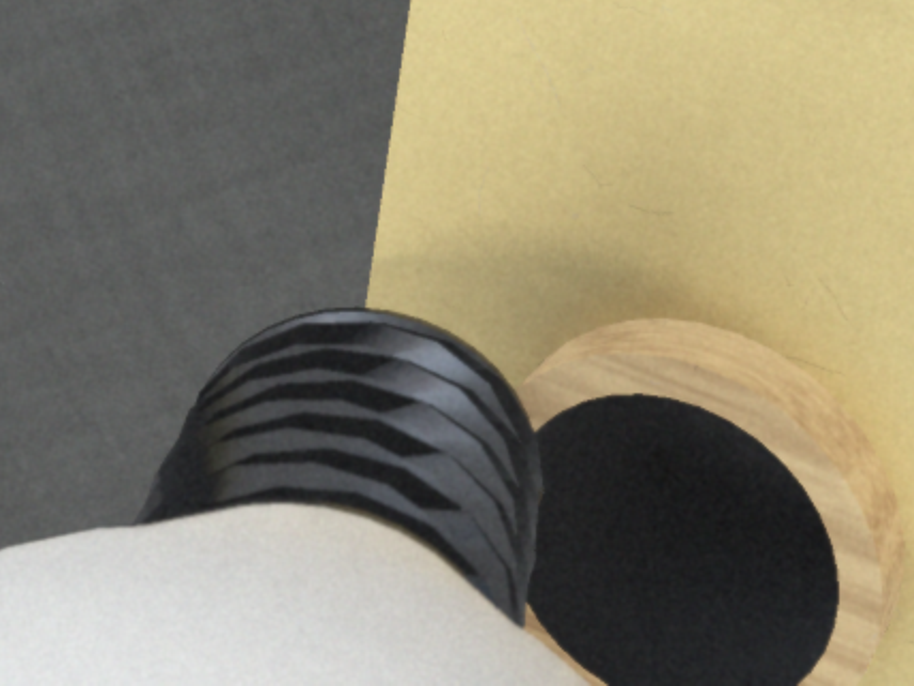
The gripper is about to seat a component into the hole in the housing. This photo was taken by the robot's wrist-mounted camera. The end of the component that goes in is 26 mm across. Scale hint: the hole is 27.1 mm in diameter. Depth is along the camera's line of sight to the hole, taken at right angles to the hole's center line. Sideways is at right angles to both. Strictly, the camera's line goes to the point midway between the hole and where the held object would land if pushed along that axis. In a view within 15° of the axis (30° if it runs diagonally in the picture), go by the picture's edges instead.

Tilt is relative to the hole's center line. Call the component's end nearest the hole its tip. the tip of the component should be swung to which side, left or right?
right

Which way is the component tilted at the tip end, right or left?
Left

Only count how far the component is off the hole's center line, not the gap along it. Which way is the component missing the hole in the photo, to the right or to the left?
It's missing it to the left.
